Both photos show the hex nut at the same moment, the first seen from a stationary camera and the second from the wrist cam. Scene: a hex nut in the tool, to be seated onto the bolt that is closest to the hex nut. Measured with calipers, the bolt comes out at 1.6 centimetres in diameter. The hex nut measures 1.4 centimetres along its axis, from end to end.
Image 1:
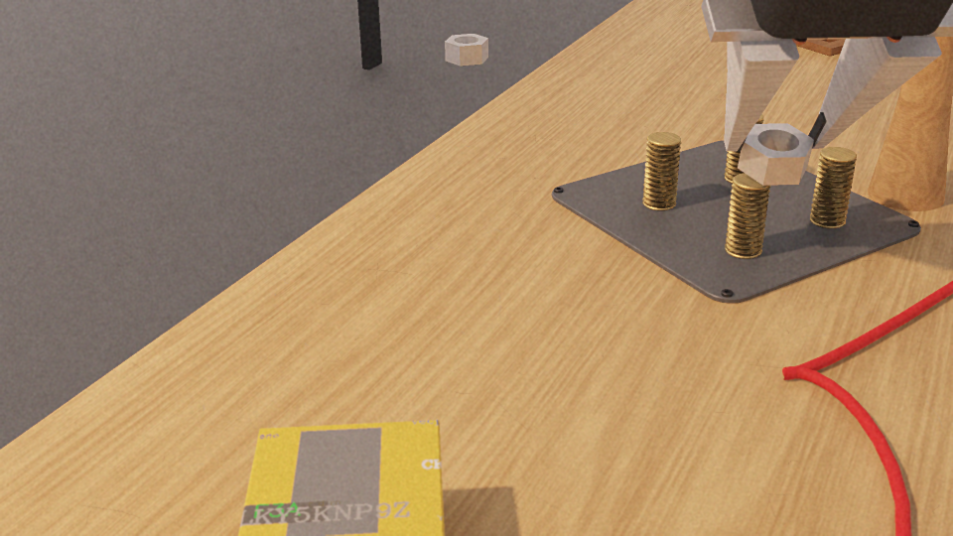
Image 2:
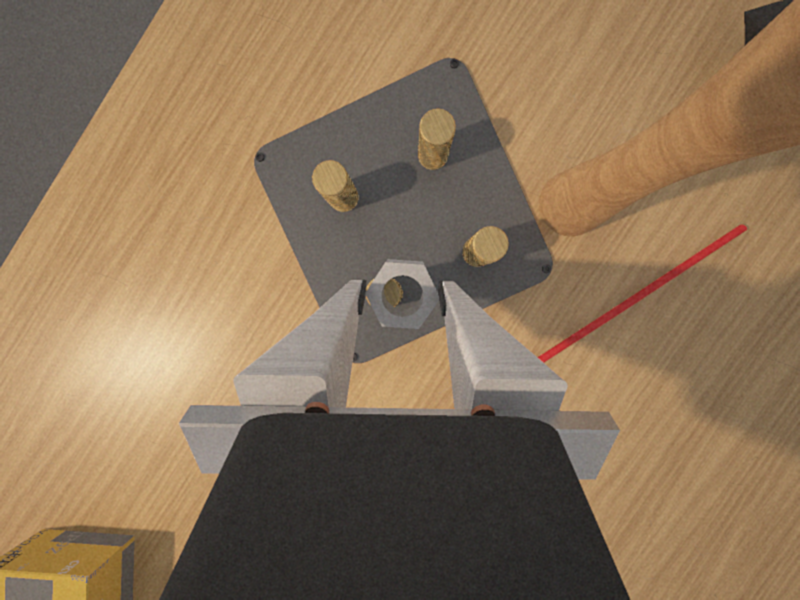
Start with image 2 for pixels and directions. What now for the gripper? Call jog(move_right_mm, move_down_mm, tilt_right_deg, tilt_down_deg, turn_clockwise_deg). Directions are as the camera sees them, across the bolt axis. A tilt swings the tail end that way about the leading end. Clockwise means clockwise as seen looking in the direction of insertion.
jog(-8.9, 1.5, 0, -10, 0)
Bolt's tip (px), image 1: (751, 179)
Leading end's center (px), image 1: (772, 167)
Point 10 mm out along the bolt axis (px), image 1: (754, 157)
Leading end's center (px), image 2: (403, 290)
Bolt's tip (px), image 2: (383, 293)
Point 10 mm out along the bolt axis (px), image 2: (381, 293)
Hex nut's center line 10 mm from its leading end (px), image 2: (402, 294)
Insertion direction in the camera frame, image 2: [0.02, -0.04, 1.00]
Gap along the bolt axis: 0.42 cm
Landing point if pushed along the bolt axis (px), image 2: (403, 290)
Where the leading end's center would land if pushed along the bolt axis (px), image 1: (771, 177)
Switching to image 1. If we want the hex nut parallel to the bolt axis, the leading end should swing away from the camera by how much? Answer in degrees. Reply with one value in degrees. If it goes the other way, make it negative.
-9
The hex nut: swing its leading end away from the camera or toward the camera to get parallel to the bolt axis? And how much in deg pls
Toward, 9°
